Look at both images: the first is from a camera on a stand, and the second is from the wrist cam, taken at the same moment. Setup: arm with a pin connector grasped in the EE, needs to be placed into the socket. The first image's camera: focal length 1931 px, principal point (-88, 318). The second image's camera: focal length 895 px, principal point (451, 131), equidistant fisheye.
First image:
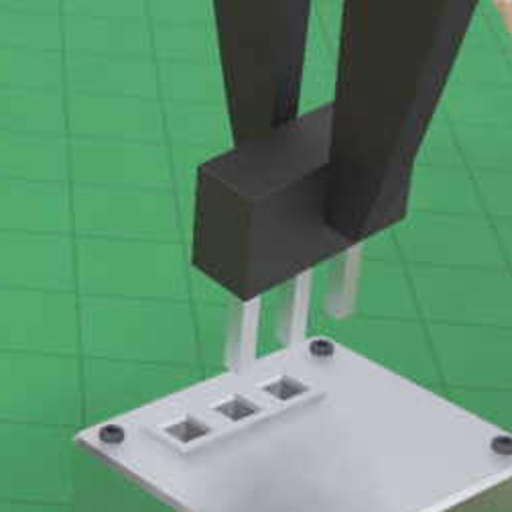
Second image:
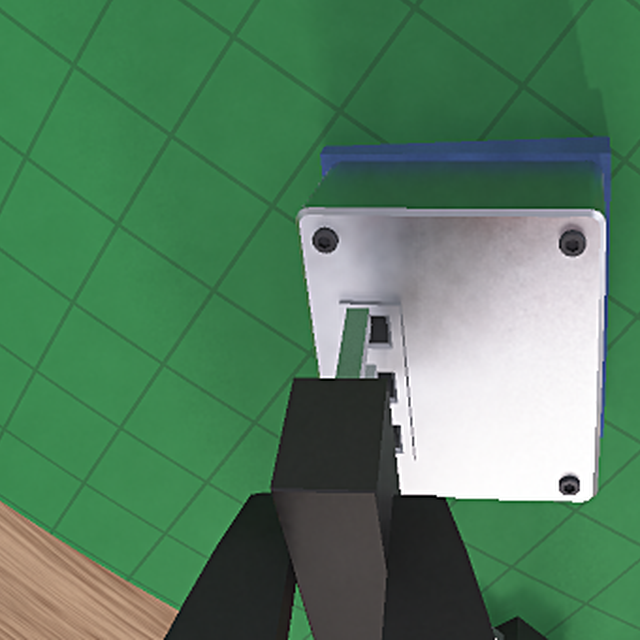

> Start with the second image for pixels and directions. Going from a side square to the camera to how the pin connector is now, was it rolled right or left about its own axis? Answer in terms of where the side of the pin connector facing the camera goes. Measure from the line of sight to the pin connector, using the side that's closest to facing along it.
Left
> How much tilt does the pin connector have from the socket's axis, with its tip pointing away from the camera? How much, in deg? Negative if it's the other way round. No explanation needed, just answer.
-6
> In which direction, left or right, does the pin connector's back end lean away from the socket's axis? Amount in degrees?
10° right
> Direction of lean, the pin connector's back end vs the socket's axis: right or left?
Right
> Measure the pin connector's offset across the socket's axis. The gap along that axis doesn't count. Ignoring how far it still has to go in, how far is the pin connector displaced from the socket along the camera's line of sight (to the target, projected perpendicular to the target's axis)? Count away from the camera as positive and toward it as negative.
-10.5 mm
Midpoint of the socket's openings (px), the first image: (235, 407)
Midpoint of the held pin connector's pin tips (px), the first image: (289, 338)
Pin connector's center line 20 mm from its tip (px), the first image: (299, 247)
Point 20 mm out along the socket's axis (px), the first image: (245, 305)
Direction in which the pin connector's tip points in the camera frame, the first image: [0.04, 0.78, 0.63]
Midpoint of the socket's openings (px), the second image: (377, 387)
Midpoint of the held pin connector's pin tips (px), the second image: (366, 371)
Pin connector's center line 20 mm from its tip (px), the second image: (355, 460)
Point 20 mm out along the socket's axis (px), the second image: (353, 455)
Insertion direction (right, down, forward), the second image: [0.13, -0.32, 0.94]
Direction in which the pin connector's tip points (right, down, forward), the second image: [0.01, -0.46, 0.89]
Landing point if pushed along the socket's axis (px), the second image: (379, 338)
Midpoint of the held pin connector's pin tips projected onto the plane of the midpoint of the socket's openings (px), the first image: (283, 392)
